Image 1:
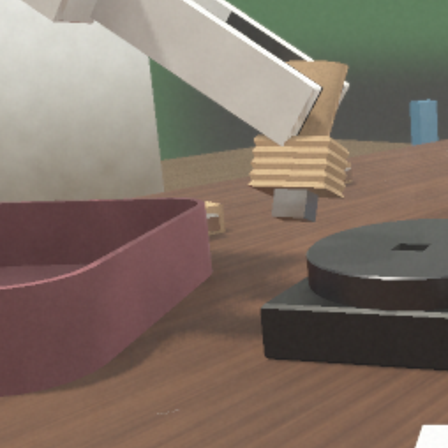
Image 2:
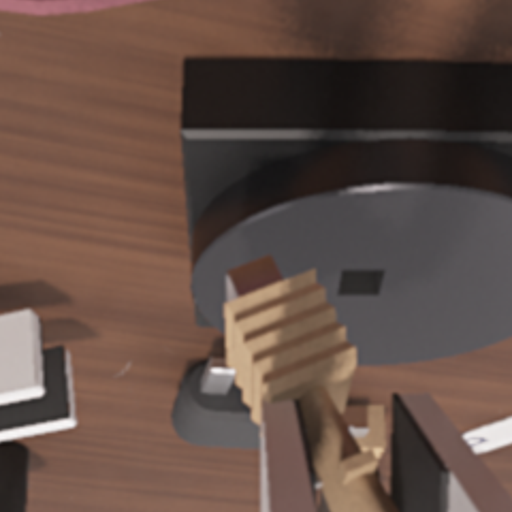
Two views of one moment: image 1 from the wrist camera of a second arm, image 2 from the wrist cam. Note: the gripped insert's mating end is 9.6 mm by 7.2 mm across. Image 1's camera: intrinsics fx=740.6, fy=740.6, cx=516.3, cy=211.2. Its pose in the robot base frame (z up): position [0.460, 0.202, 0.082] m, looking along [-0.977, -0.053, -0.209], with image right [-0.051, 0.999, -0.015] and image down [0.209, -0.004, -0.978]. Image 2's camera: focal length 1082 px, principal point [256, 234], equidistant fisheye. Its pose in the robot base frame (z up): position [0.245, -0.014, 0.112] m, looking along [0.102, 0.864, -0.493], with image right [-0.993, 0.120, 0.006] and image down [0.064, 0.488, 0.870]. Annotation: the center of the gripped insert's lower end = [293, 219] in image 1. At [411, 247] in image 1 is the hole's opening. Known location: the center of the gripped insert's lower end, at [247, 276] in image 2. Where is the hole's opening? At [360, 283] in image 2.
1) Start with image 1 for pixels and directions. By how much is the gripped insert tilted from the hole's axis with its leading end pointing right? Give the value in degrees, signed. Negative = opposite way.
-9
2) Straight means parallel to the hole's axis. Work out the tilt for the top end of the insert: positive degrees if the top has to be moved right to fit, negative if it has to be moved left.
-9°
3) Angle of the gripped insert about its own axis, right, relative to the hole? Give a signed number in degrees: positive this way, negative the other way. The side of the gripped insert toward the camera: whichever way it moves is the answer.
0
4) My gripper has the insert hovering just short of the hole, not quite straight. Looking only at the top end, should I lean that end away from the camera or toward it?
Toward the camera.
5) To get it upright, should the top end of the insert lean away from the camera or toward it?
toward
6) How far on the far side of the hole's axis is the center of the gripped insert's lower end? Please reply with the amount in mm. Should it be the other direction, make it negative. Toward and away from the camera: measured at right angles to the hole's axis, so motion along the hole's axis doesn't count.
-8.0
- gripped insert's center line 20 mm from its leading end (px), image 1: [302, 149]
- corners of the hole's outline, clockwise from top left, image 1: [390, 250], [399, 243], [431, 244], [423, 251]
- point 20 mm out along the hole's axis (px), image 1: [408, 181]
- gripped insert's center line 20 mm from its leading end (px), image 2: [303, 391]
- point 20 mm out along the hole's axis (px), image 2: [366, 387]
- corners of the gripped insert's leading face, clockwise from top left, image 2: [226, 270], [269, 254], [268, 282], [227, 297]
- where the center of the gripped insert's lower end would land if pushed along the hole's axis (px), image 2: [247, 205]
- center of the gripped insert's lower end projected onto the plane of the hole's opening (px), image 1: [297, 262]
